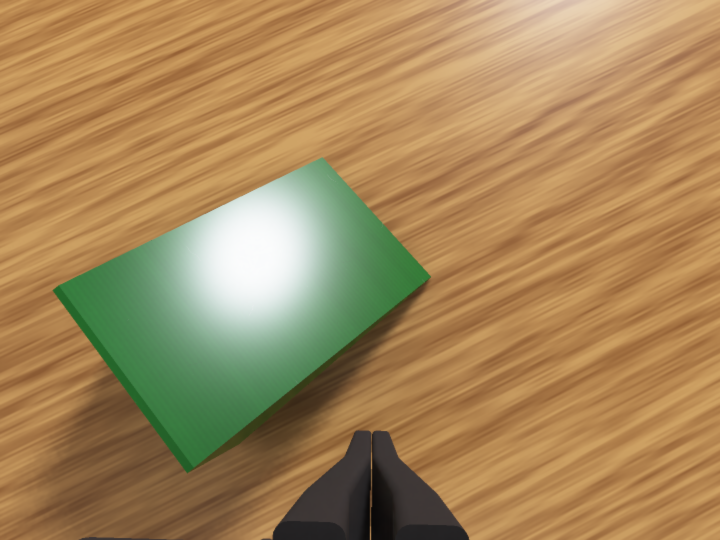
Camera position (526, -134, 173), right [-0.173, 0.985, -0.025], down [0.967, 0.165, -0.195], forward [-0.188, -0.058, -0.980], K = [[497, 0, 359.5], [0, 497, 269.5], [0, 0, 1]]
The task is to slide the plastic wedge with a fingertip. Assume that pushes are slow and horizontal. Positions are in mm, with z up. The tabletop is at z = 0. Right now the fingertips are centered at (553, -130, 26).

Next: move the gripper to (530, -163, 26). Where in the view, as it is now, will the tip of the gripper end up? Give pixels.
(273, 366)

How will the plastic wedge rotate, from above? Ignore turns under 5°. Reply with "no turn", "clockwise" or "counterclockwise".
no turn

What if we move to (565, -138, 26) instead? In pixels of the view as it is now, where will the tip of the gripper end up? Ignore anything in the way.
(333, 510)

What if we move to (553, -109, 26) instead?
(444, 484)

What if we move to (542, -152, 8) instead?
(308, 411)

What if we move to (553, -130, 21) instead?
(371, 467)
